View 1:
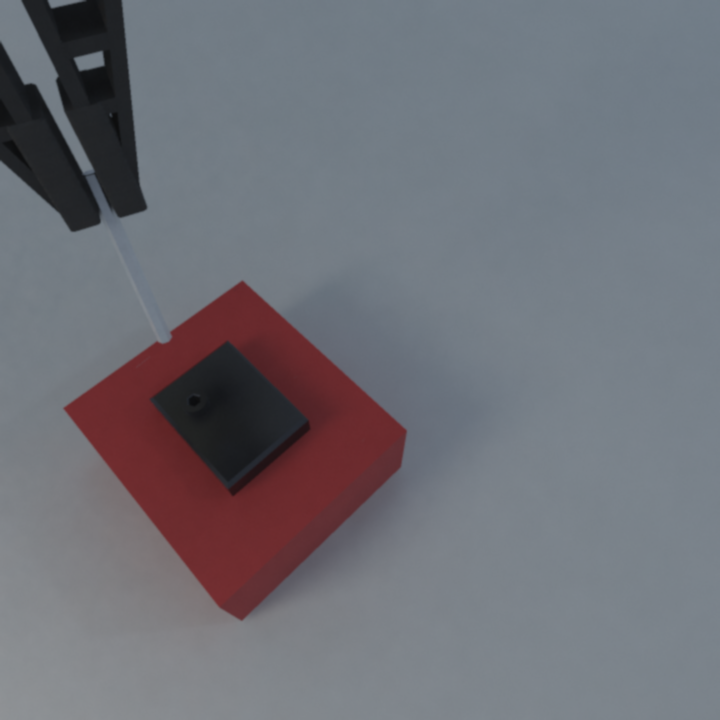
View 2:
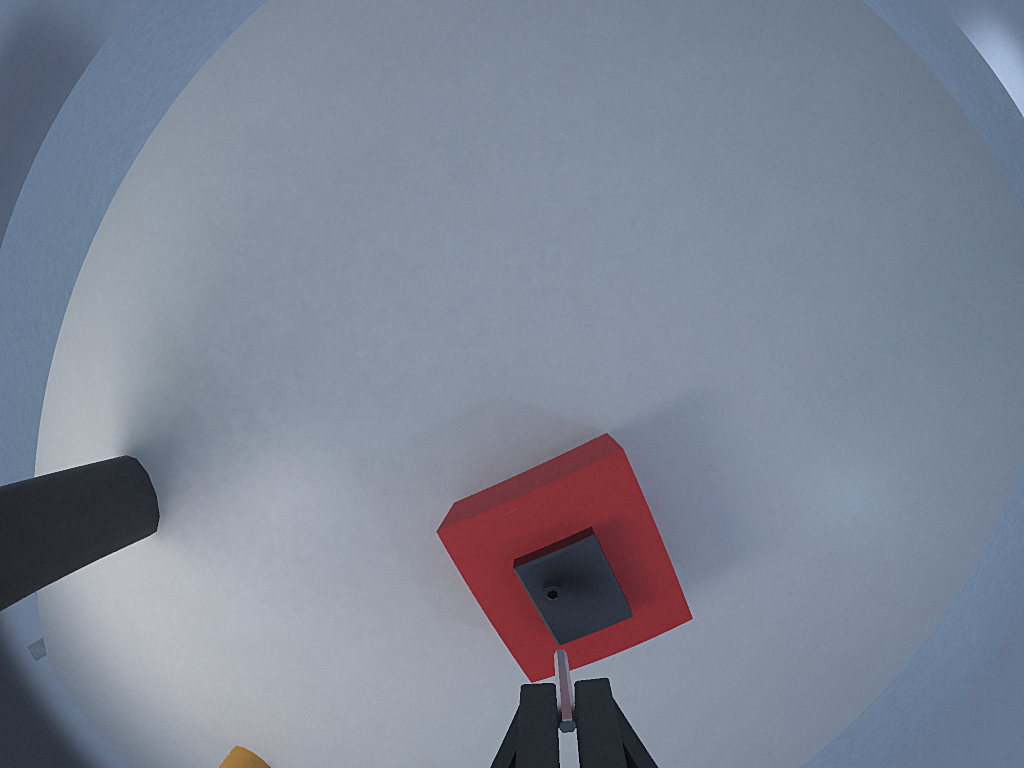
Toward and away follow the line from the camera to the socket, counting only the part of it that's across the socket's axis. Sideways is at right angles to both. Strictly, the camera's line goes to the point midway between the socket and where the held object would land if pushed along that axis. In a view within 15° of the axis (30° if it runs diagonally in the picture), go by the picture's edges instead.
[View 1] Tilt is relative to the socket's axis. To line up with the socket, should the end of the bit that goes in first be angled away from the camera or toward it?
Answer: away

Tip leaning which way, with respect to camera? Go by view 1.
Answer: Toward the camera.

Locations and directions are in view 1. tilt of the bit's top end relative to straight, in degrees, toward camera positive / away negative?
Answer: -22°

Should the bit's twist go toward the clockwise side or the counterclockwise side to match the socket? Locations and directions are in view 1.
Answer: counterclockwise

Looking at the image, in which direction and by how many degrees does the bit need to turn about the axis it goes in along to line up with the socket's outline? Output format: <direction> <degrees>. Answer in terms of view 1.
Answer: counterclockwise 21

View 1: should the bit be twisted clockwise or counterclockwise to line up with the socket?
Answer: counterclockwise

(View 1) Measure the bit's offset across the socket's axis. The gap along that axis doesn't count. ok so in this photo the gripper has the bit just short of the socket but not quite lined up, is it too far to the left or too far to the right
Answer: too far to the right
